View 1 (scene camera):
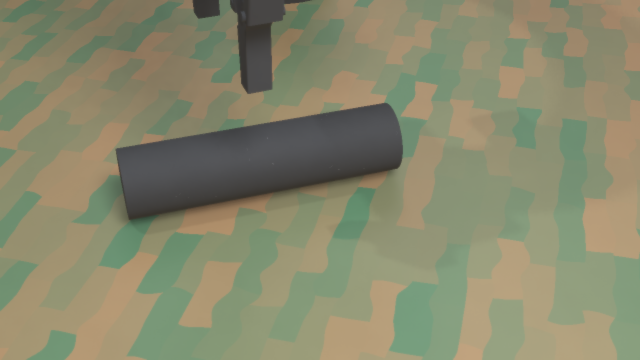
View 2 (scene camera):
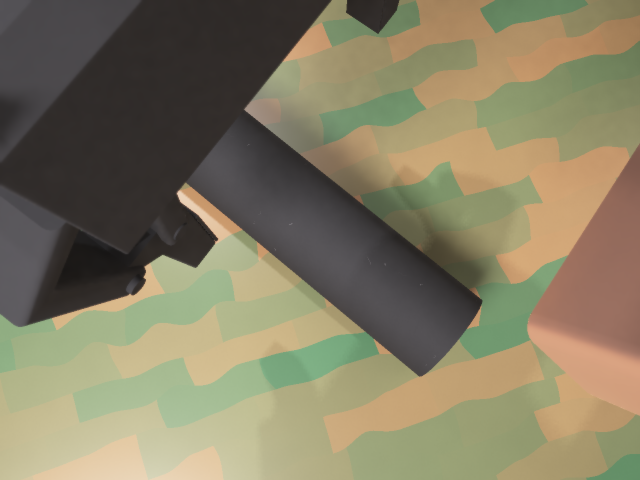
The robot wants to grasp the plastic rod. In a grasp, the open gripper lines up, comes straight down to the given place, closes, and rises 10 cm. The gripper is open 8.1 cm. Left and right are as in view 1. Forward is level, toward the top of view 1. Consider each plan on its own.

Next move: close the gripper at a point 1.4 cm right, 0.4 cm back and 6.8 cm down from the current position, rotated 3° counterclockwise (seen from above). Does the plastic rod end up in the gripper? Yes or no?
Yes

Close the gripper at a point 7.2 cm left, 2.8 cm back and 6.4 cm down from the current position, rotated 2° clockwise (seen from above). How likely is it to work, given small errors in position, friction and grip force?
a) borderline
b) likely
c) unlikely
c

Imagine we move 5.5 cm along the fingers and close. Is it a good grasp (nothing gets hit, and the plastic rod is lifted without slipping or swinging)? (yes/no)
no

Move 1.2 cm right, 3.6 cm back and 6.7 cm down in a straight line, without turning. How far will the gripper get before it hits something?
About 6.5 cm

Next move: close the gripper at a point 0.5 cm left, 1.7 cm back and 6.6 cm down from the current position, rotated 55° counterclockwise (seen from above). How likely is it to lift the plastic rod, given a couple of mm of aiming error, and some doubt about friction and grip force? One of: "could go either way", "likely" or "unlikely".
unlikely

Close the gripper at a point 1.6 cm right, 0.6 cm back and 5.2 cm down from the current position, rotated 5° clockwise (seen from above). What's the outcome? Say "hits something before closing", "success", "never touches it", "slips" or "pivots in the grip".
slips

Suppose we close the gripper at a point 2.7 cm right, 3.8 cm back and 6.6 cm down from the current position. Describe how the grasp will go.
A finger hits the plastic rod on the way in.

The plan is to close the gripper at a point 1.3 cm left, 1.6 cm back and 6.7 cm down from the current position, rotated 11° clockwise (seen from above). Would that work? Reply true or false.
true

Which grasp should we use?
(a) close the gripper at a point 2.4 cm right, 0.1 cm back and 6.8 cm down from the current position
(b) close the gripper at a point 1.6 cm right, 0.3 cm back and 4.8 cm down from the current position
(a)

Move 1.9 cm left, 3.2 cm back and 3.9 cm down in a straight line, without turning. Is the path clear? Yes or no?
Yes

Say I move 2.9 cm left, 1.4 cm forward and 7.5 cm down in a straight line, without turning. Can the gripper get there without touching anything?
No.

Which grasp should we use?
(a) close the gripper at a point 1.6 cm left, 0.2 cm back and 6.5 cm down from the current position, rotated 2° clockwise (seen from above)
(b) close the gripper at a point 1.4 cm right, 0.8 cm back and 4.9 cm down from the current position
(a)
